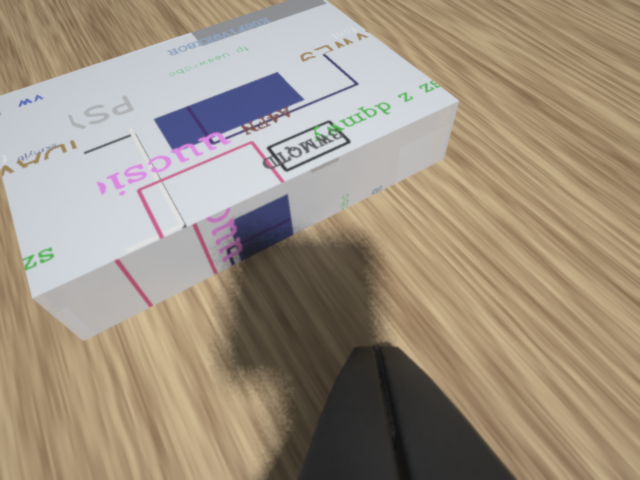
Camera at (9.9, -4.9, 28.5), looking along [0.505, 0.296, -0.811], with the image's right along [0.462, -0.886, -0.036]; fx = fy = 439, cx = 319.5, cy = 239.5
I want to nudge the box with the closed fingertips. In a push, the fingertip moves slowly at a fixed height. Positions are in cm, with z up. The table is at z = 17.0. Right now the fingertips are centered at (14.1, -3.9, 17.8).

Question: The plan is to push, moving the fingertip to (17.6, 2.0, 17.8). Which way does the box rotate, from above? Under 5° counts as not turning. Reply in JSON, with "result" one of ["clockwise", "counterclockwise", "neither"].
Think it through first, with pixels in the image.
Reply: The push goes from (375, 351) to (257, 186).
In the image, it goes mostly up.
The center of mass is at (222, 131). Projected to the push's height, it's at (225, 142).
The push's line passes through the center of mass.
Pushing up, through the center of mass, slides it with almost no turn.
Answer: {"result": "neither"}
